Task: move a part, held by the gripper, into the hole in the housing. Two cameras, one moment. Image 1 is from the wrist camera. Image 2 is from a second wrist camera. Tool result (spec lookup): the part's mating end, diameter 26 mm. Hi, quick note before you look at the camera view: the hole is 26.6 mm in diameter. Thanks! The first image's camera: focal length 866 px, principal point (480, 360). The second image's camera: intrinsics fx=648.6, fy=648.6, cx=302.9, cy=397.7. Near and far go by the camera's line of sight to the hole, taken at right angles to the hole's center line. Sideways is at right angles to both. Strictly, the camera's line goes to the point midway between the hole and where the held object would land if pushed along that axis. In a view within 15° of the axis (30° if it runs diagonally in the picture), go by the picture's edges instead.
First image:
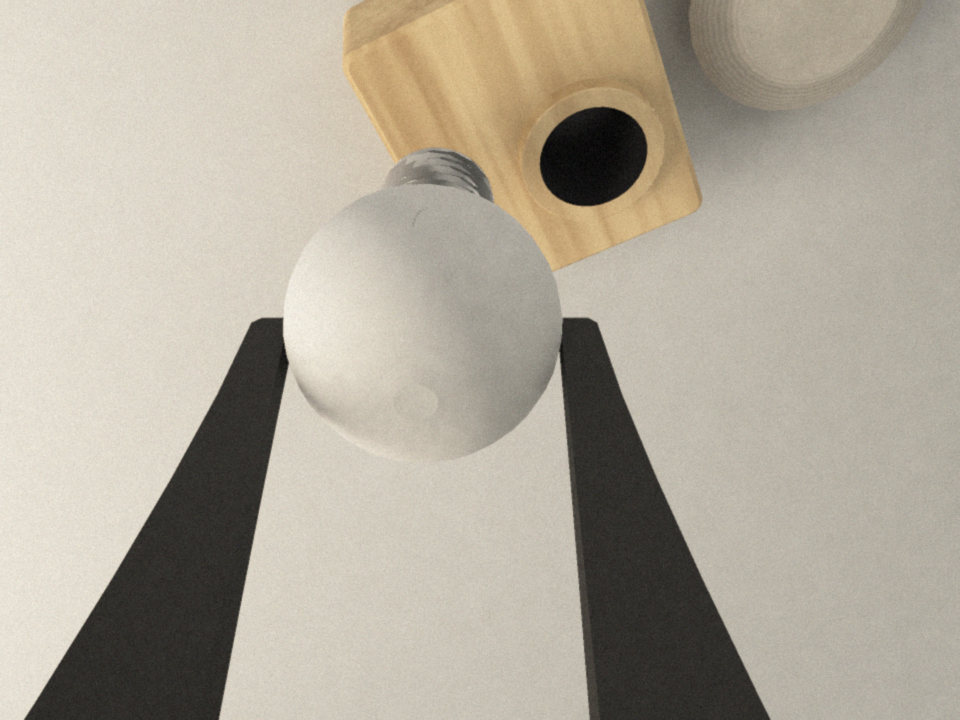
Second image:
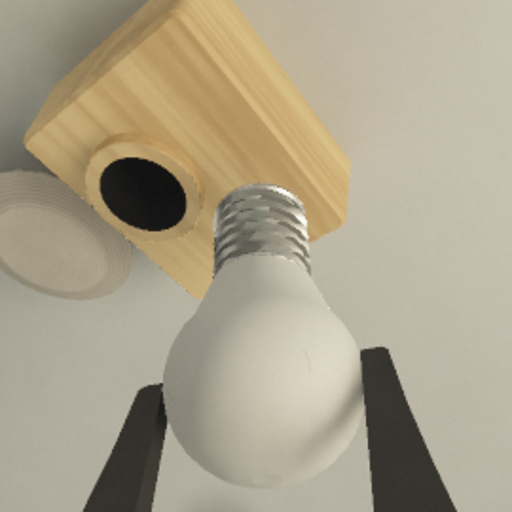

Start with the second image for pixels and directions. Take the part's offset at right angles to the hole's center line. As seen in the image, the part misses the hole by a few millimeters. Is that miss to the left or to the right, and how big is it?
To the right, 33 mm

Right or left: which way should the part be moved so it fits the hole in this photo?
left

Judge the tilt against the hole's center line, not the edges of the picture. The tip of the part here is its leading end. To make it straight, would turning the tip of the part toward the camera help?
No

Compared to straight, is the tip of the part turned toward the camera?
Yes

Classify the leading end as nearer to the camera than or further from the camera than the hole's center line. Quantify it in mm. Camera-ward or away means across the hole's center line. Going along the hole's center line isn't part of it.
21 mm nearer

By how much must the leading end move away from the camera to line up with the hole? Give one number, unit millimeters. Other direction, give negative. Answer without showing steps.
+21

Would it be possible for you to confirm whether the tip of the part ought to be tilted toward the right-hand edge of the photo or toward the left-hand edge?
It ought to be tilted toward the right-hand edge.

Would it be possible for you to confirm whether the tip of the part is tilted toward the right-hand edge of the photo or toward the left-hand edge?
It is tilted toward the left-hand edge.
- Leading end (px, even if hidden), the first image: (437, 200)
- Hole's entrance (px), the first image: (593, 158)
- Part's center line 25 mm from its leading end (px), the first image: (432, 247)
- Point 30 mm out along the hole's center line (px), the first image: (622, 223)
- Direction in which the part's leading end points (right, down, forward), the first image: [0.00, -0.54, 0.84]
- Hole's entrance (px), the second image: (143, 196)
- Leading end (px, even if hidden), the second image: (260, 216)
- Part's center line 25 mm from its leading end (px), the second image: (262, 287)
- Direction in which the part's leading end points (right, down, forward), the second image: [-0.05, -0.86, 0.50]
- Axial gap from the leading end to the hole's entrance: 17 mm
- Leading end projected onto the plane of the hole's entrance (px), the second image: (267, 180)
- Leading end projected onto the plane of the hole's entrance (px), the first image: (432, 164)

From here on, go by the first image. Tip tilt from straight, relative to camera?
10° away from the camera.

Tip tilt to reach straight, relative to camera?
10° toward the camera.
